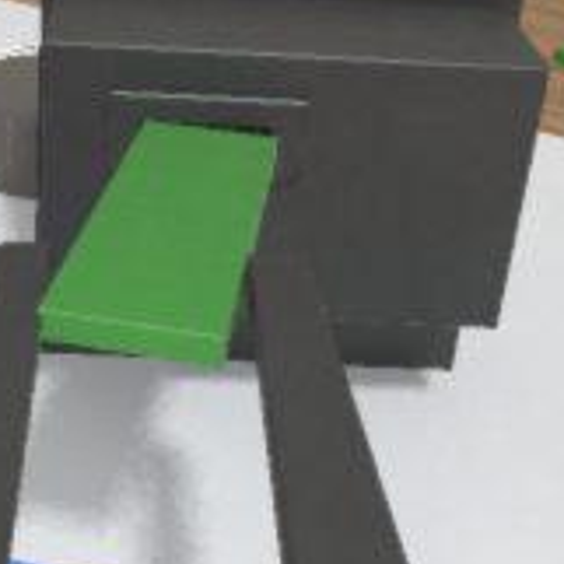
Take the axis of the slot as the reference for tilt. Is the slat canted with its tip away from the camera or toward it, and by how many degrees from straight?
Tip away from the camera, 7°

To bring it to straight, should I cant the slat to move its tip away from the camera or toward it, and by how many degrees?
Tip toward the camera, 7°

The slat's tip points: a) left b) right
b

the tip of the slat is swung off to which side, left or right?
right
